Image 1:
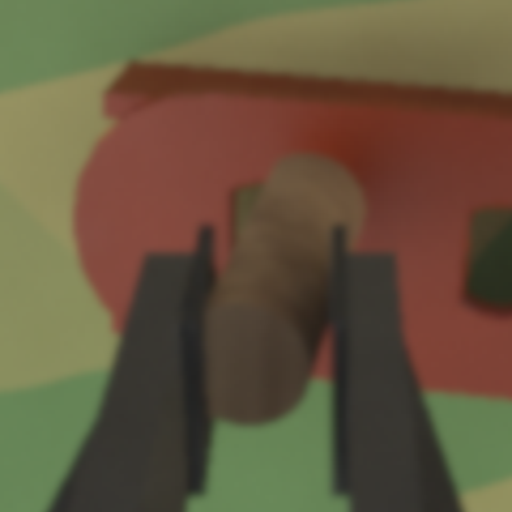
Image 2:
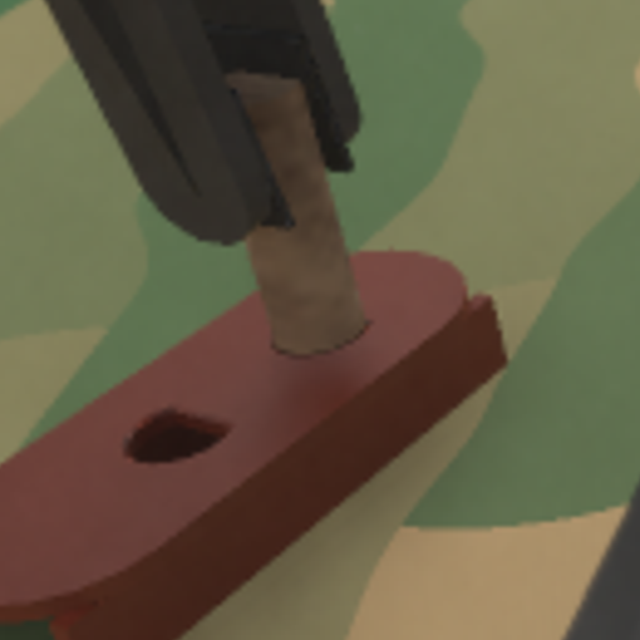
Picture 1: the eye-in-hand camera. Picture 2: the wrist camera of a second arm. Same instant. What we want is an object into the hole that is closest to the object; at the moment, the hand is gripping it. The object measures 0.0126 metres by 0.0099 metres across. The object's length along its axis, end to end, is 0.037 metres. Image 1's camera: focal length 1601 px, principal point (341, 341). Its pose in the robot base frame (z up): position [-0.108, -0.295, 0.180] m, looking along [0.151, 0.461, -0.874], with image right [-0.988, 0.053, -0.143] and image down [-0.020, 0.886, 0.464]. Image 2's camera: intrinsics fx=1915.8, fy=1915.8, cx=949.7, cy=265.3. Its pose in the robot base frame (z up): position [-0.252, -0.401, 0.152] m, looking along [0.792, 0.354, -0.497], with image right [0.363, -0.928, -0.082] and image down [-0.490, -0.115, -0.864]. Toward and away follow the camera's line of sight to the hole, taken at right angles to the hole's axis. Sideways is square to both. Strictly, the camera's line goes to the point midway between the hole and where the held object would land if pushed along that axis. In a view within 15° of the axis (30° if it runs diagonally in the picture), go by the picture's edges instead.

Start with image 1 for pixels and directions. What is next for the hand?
Move the object 2.8 mm to the left and 8.0 mm further from the camera. Then slide it straight in.
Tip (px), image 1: (307, 207)
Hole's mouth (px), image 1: (266, 240)
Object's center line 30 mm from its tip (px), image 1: (256, 330)
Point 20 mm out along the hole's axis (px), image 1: (230, 318)
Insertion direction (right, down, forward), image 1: [0.14, -0.46, 0.87]
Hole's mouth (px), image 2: (320, 329)
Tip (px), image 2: (320, 329)
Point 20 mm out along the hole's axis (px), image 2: (285, 206)
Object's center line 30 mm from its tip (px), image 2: (265, 135)
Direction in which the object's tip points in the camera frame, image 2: [0.08, 0.86, 0.50]
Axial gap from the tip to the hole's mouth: 4.6 mm
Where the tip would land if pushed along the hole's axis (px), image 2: (329, 356)
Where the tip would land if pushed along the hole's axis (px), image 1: (314, 191)
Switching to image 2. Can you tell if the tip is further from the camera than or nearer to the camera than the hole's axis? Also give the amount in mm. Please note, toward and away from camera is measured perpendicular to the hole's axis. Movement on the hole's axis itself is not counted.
Nearer, 8.5 mm
